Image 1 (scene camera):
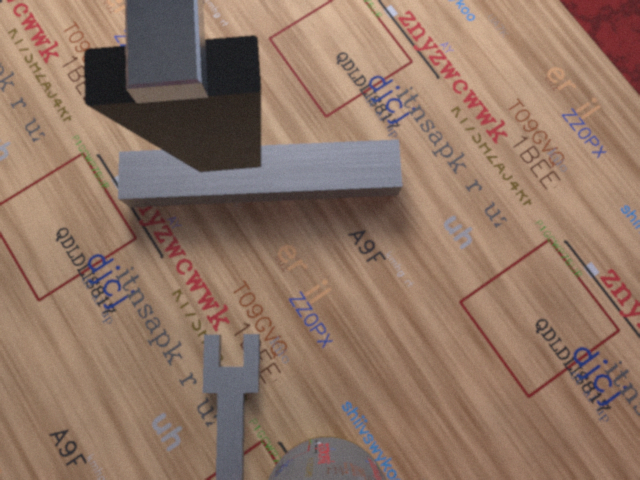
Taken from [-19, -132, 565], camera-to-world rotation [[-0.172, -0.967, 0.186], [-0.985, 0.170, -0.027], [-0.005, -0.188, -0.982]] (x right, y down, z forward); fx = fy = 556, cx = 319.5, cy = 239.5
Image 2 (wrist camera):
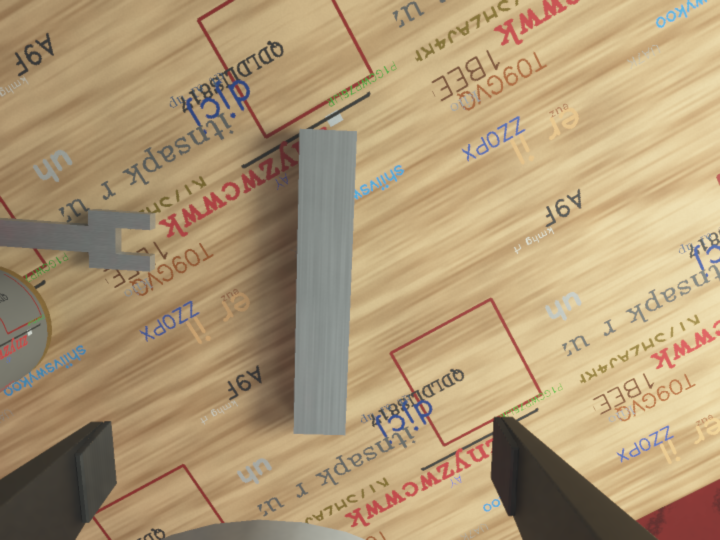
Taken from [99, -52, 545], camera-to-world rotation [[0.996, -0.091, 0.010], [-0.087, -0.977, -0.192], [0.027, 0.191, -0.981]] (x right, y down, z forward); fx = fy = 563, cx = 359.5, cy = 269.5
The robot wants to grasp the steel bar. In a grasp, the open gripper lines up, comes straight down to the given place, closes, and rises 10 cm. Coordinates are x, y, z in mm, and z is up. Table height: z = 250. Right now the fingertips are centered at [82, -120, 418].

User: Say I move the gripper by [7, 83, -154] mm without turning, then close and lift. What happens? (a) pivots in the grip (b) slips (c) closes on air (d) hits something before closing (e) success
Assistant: a
